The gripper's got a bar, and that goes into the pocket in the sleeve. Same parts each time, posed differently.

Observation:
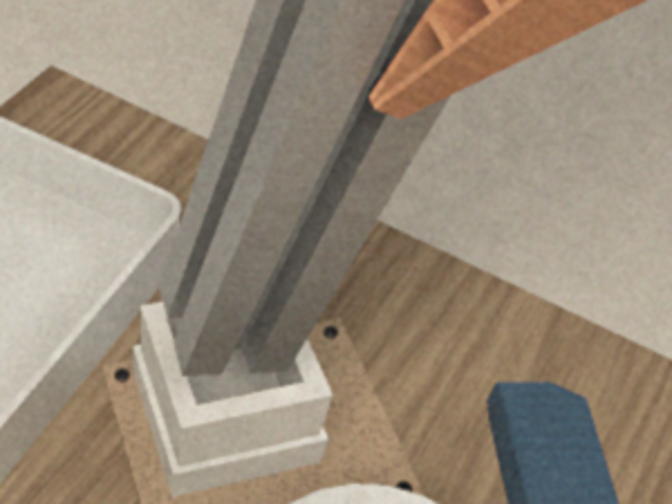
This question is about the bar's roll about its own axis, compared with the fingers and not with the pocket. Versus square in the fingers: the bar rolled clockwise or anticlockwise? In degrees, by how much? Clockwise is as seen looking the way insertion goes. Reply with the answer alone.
0°

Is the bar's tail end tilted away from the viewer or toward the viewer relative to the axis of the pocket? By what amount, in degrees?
Away, 2°

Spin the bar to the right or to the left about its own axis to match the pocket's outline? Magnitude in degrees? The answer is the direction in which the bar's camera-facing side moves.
Right, 3°
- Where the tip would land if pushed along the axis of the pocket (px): (219, 353)

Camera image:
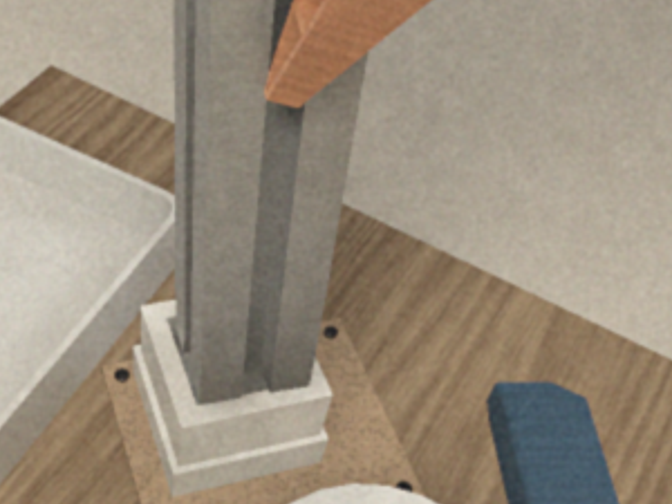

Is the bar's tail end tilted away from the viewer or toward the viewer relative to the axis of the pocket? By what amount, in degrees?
Away, 6°

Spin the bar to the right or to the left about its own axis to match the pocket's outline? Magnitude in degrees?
Right, 3°
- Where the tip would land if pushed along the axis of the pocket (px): (238, 368)

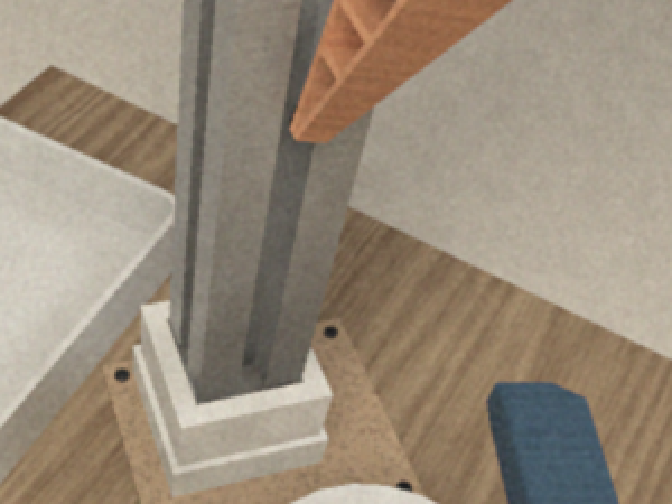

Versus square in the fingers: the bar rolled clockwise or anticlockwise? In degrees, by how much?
0°

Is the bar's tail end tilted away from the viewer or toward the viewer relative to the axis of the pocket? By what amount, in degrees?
0°

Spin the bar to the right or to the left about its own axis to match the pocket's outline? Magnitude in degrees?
0°
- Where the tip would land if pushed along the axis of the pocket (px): (233, 349)

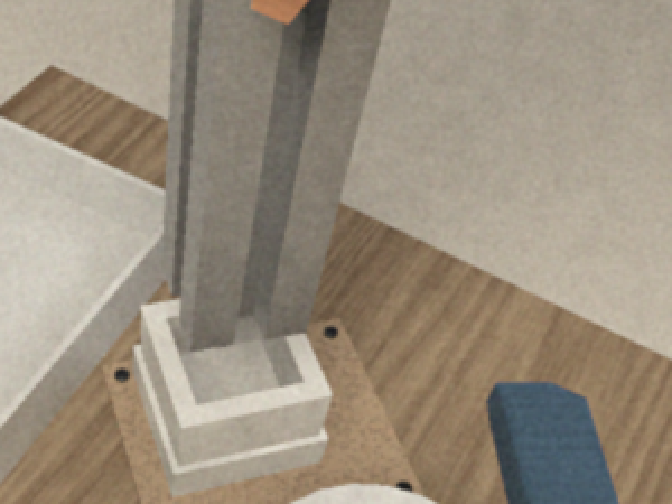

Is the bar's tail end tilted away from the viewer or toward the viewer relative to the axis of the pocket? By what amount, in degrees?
Away, 2°

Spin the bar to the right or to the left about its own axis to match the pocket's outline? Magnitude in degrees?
Right, 2°
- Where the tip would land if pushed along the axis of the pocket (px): (223, 360)

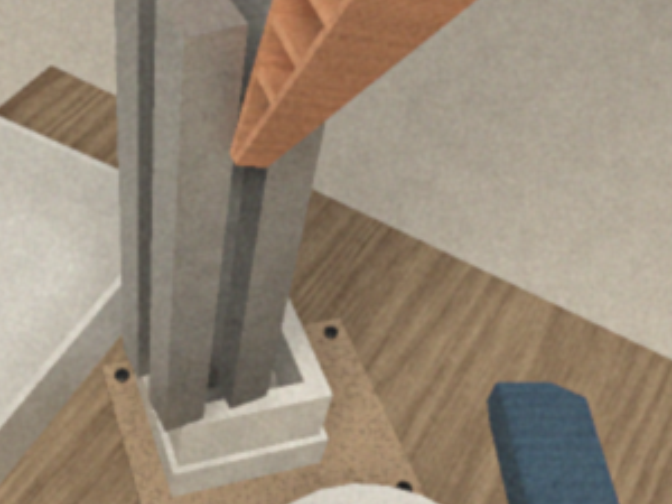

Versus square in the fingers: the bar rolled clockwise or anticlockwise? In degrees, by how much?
Anticlockwise, 8°

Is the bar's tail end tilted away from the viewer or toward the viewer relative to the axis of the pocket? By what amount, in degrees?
0°

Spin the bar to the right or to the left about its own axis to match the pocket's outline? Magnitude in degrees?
Left, 8°
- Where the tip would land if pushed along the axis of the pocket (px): (193, 376)
